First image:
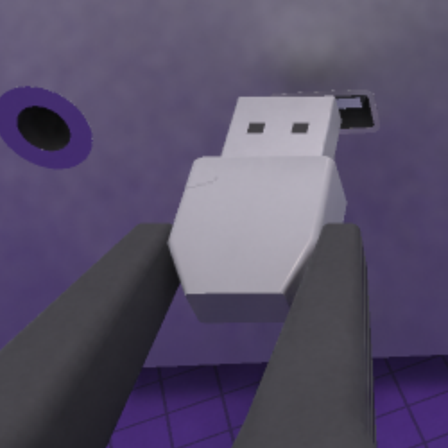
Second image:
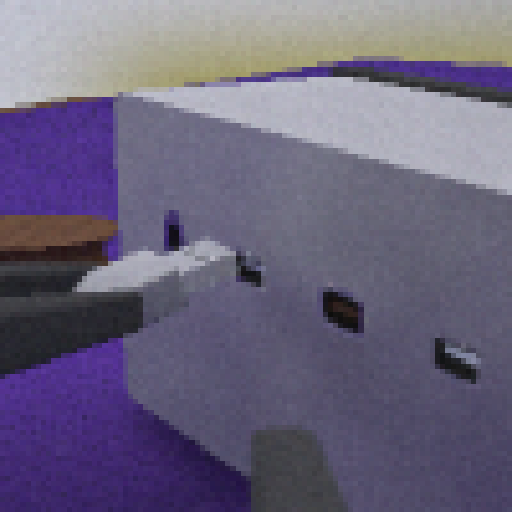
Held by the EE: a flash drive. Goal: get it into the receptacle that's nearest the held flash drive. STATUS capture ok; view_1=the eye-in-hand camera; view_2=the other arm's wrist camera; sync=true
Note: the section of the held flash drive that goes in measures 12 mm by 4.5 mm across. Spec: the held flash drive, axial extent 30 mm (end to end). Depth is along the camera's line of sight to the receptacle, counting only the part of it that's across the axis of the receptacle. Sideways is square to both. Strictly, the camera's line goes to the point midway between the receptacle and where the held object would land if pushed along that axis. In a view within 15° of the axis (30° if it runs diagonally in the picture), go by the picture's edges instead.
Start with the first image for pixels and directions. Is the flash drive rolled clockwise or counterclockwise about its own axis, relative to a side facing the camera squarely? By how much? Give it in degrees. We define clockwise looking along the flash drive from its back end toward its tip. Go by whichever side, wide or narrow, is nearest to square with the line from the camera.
23° counterclockwise
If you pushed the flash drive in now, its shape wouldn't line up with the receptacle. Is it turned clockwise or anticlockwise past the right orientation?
It's turned clockwise past it.
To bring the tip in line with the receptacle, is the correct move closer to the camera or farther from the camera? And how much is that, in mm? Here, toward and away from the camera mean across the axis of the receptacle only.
1.2 mm farther
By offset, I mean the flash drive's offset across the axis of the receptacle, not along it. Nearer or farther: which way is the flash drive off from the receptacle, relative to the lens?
Nearer
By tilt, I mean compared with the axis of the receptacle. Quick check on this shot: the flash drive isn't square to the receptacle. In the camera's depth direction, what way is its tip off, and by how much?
Toward the camera, 13°
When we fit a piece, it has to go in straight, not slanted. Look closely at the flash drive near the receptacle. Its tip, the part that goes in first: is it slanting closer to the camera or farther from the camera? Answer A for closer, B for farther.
A
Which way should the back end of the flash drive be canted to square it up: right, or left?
It should be canted left.
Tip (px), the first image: (290, 108)
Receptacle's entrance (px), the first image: (324, 113)
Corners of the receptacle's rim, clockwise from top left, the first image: (273, 99), (367, 94), (374, 127), (282, 132)
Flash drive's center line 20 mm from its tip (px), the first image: (259, 232)
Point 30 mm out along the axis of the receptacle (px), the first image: (262, 250)
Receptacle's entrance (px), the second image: (249, 271)
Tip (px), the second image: (223, 254)
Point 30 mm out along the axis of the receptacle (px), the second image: (104, 288)
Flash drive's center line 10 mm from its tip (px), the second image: (178, 273)
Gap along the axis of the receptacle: 4.3 mm
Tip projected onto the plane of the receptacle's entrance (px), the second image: (243, 252)
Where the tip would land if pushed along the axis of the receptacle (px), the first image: (299, 92)
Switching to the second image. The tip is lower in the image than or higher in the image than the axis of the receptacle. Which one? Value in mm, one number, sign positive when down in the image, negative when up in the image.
-3.7
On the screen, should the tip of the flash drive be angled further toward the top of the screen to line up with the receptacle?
No
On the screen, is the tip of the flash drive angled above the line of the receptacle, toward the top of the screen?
Yes
